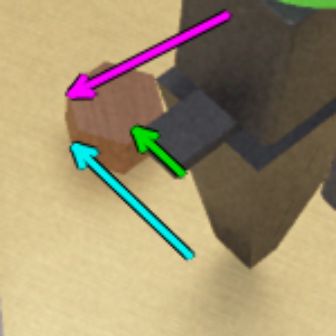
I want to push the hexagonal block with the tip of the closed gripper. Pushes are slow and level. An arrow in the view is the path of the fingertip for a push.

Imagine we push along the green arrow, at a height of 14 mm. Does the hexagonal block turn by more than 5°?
No.
